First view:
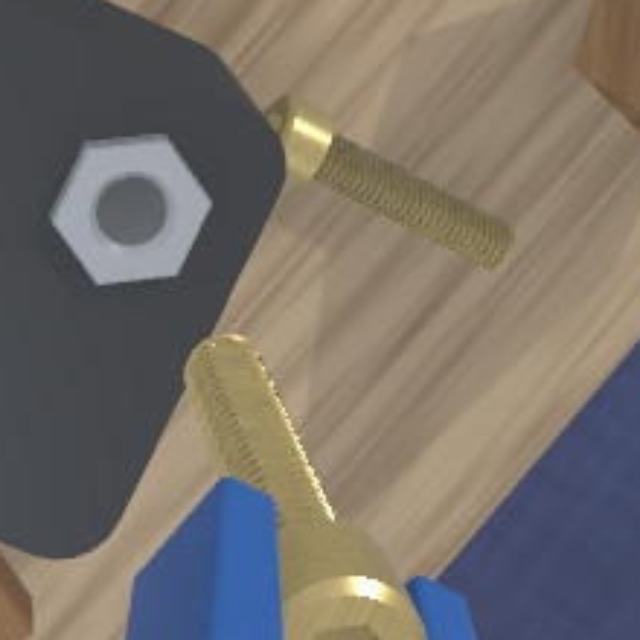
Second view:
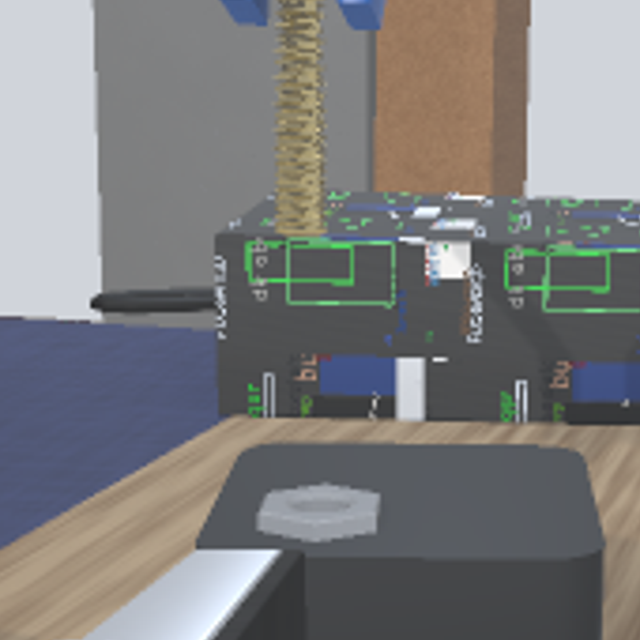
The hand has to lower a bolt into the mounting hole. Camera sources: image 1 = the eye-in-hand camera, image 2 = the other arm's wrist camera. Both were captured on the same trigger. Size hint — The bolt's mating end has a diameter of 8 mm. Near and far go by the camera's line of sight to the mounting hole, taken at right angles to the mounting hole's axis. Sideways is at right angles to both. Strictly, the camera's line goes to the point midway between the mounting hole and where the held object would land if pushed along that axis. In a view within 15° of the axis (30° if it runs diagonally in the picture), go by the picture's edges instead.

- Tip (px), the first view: (223, 370)
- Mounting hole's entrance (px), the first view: (132, 214)
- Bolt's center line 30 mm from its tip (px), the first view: (299, 558)
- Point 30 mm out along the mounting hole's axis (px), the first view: (169, 318)
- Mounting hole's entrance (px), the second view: (320, 502)
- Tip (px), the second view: (301, 232)
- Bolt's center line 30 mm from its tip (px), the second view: (300, 29)
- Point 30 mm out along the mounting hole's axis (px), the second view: (320, 315)
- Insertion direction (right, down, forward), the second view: [-0.04, 0.98, 0.22]
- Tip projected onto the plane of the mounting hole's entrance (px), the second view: (302, 505)
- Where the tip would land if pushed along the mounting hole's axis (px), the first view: (158, 208)
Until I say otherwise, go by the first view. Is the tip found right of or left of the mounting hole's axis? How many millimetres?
Right, 3.3 mm
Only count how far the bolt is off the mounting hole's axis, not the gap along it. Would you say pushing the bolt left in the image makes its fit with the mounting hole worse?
No
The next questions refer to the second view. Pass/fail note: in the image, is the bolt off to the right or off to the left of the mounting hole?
Off to the left
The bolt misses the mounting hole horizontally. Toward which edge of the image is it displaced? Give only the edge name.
left
